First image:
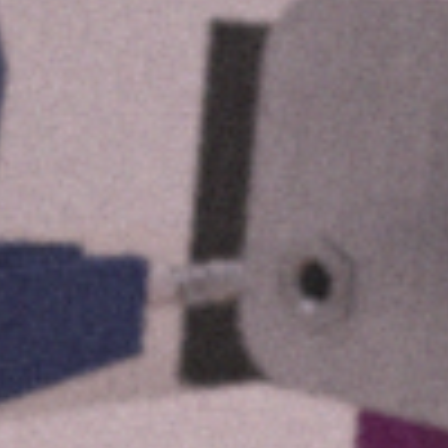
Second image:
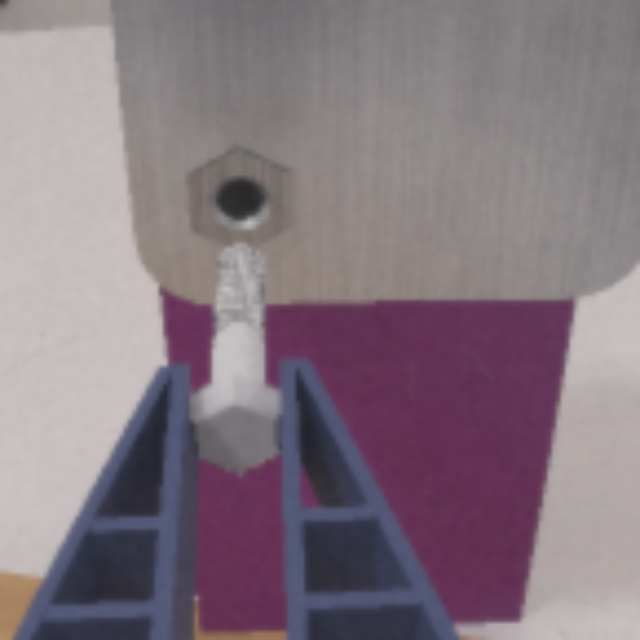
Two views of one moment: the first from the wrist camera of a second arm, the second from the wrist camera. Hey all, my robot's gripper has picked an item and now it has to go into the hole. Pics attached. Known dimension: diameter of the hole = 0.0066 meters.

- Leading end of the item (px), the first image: (239, 280)
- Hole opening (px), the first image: (311, 283)
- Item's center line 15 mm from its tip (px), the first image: (171, 286)
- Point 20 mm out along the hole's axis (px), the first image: (229, 291)
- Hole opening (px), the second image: (240, 203)
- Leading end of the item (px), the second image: (240, 264)
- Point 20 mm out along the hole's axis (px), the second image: (238, 282)
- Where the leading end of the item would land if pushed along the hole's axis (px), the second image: (242, 193)
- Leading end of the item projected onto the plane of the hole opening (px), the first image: (314, 274)

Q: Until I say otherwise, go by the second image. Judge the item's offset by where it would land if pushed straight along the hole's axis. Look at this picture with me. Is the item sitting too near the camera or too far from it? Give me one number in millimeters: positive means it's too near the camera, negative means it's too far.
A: +1.6 mm

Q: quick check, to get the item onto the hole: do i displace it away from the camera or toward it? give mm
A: away from the camera, 1.6 mm
